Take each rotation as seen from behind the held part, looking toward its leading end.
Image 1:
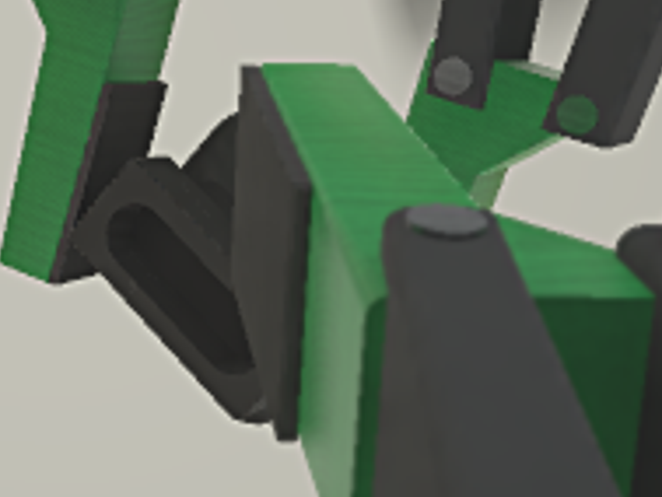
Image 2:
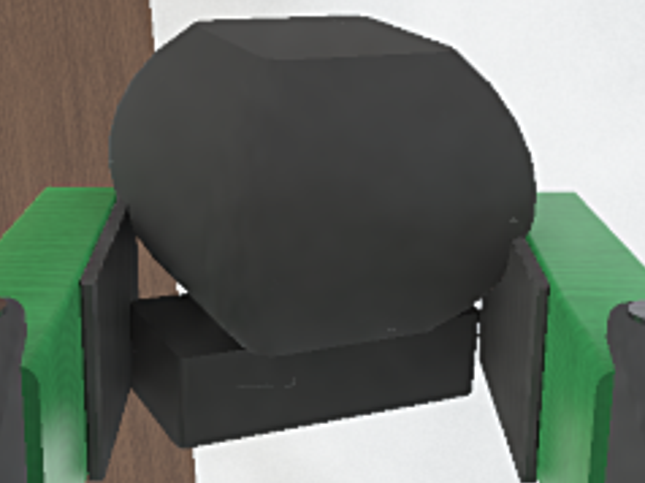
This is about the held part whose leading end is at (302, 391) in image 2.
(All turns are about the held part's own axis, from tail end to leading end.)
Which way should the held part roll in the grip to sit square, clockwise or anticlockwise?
Clockwise
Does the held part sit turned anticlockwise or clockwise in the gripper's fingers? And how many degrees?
26 degrees anticlockwise
